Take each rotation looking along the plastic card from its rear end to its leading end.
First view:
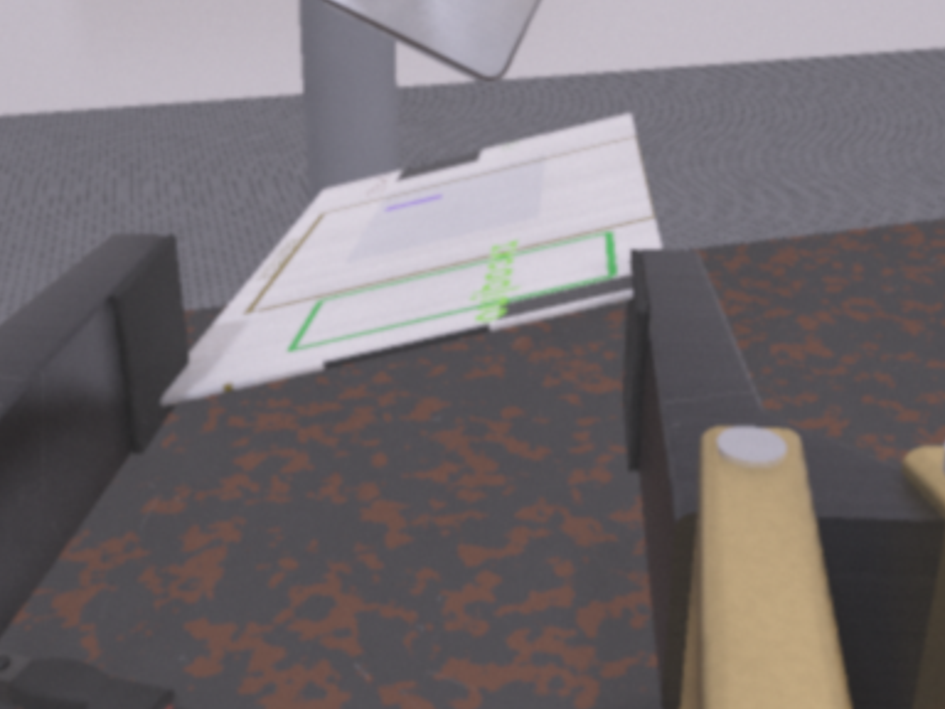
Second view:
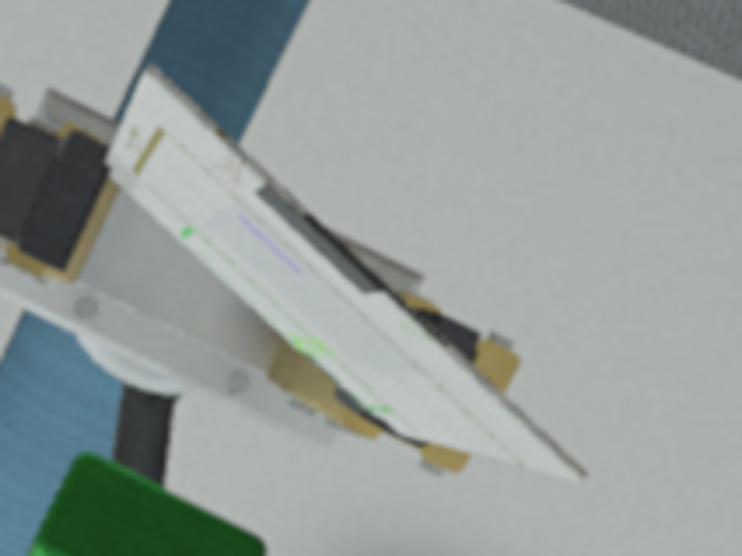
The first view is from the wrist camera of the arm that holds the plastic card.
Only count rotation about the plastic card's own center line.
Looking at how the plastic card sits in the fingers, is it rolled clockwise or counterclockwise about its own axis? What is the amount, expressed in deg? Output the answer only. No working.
Counterclockwise, 16 degrees
